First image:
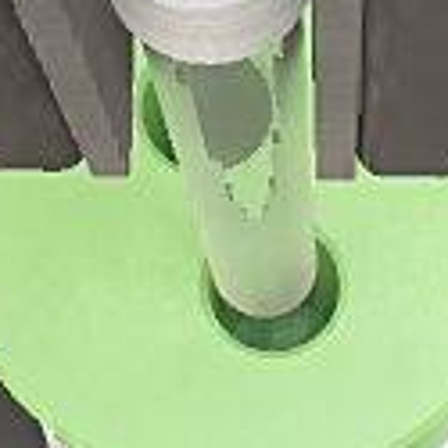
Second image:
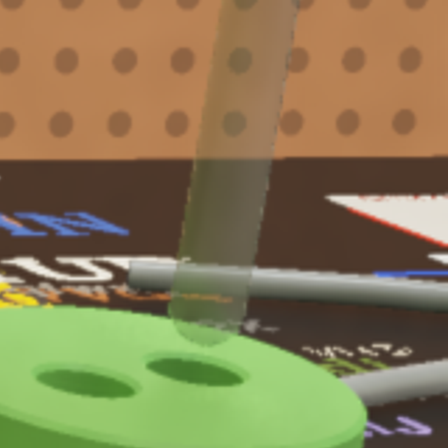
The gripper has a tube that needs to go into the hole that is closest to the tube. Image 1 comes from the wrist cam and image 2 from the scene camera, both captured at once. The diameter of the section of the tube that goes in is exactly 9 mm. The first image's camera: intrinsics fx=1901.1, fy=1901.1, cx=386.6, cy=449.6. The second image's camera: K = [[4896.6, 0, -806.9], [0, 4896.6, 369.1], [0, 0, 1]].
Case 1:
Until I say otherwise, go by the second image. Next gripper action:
It's lined up and straight, so slide it straight in.
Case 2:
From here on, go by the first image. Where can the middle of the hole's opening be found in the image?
x=273, y=285
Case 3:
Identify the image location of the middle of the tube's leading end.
x=266, y=276
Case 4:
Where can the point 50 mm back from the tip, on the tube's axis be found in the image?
x=234, y=98
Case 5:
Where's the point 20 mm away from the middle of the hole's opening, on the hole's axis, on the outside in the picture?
x=266, y=231
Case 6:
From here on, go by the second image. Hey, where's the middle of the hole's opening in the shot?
x=195, y=368
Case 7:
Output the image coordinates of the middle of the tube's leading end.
x=201, y=343
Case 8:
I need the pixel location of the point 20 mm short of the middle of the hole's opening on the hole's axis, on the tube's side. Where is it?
x=222, y=210
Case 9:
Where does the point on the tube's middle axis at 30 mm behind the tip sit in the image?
x=242, y=104
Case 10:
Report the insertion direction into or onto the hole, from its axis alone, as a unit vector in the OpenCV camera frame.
[-0.10, 0.95, 0.31]
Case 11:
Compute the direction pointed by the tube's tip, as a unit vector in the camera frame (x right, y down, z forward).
[-0.10, 0.95, 0.31]
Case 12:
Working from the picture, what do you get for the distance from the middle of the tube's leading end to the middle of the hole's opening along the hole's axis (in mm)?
3.4 mm
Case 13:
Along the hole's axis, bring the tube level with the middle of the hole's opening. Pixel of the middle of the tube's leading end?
x=196, y=370
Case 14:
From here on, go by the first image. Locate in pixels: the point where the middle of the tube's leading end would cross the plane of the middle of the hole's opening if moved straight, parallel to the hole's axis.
x=267, y=284
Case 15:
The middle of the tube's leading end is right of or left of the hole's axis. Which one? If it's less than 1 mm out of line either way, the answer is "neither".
neither
